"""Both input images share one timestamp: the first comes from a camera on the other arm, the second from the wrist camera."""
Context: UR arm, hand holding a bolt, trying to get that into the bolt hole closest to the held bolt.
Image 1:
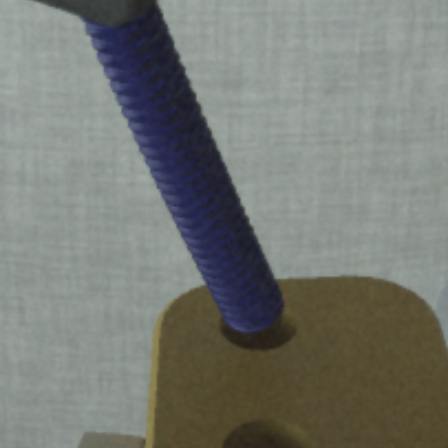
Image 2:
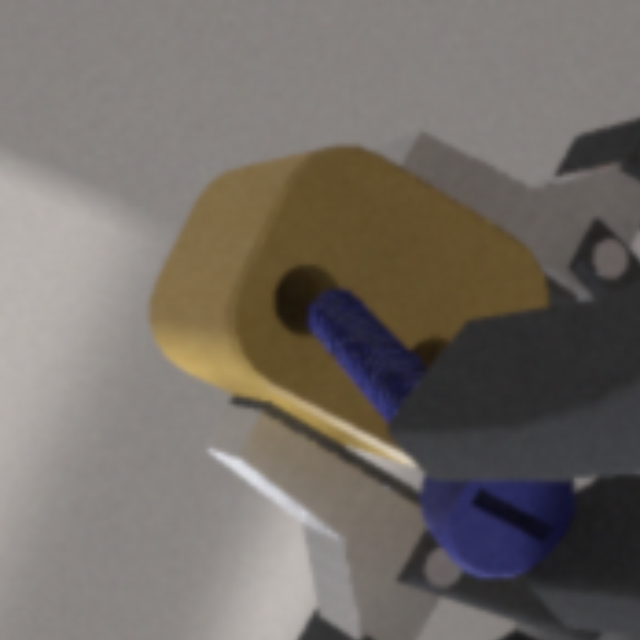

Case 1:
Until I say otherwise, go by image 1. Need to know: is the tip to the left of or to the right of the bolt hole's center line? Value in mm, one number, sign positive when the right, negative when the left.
-0.4

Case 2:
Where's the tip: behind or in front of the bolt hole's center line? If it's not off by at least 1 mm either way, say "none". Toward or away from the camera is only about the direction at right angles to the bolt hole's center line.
in front

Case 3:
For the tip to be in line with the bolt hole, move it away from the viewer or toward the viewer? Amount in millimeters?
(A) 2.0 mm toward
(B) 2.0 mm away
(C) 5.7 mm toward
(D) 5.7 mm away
B

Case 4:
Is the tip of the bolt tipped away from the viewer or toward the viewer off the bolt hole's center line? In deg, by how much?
away, 7°

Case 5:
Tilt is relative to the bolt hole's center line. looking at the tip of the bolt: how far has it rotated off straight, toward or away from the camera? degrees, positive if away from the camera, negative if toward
+7°
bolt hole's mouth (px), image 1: [258, 324]
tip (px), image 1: [255, 310]
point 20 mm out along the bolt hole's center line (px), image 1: [261, 163]
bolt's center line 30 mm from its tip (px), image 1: [144, 69]
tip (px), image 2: [335, 314]
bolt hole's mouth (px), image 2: [308, 300]
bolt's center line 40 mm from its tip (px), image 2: [487, 487]
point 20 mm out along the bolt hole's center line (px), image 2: [382, 304]
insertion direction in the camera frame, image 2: [-0.22, -0.13, 0.97]
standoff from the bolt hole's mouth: 3.9 mm
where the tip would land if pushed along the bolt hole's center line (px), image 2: [321, 313]
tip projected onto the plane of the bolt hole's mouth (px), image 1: [254, 337]

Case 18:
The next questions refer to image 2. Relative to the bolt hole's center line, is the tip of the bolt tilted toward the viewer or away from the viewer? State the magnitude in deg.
away, 1°
